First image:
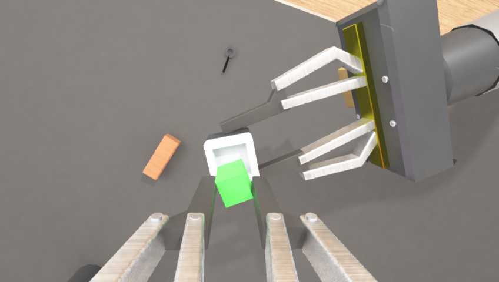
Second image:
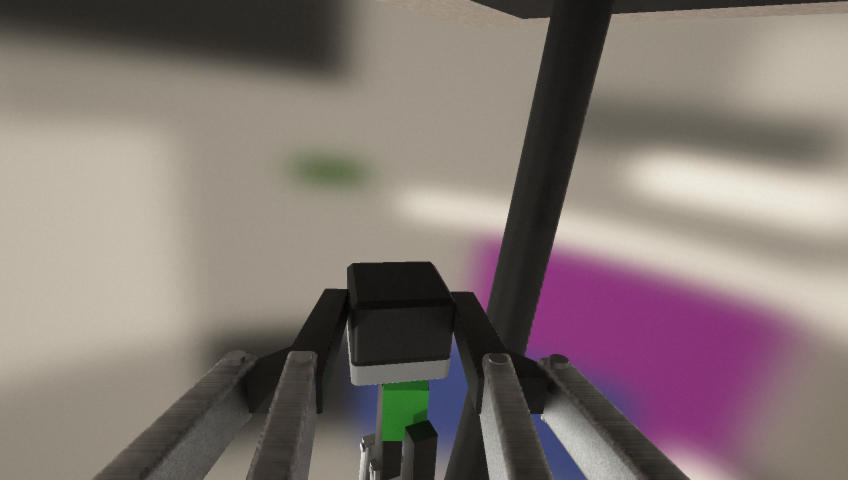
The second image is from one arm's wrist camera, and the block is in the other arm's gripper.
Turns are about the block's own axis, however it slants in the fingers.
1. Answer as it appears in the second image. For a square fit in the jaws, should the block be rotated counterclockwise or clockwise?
Counterclockwise

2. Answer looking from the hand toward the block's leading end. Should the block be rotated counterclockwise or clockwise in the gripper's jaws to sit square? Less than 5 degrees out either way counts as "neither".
Clockwise

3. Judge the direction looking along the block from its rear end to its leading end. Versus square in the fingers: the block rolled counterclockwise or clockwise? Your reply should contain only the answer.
Counterclockwise

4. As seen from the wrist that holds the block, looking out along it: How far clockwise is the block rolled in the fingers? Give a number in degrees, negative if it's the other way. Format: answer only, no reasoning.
-22.1
